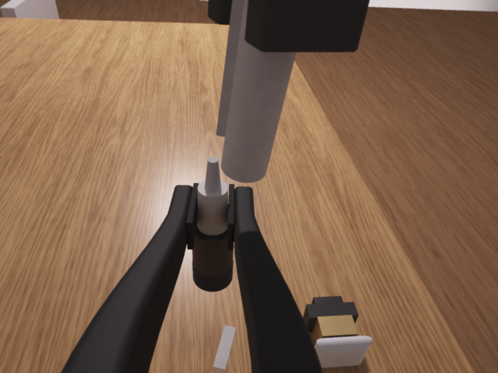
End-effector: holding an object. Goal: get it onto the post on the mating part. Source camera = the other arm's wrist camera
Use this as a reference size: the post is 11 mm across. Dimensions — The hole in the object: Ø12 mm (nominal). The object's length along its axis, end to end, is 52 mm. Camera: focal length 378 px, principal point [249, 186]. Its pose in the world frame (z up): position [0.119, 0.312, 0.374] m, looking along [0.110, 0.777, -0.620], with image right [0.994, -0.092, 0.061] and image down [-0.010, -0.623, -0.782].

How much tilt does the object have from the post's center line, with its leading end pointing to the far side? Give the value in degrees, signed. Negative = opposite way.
5

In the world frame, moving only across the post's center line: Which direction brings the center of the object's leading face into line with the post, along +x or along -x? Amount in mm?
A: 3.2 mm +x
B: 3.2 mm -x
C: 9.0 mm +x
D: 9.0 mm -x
D

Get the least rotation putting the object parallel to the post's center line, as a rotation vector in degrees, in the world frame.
[-5, -5, 0]

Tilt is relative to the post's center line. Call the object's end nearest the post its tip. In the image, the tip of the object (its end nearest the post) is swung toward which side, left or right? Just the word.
left

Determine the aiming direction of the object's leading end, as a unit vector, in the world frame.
[-0.09, 0.07, -0.99]

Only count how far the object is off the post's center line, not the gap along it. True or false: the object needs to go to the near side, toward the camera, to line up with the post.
False

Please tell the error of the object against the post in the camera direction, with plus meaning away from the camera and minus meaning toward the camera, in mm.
-5.5 mm

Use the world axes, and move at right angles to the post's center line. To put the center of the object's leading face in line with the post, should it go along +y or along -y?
+y
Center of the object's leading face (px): [243, 168]
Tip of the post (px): [212, 159]
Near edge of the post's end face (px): [212, 162]
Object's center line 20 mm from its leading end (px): [255, 110]
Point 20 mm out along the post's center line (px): [212, 99]
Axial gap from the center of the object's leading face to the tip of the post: 1.0 mm
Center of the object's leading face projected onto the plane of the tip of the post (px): [243, 170]
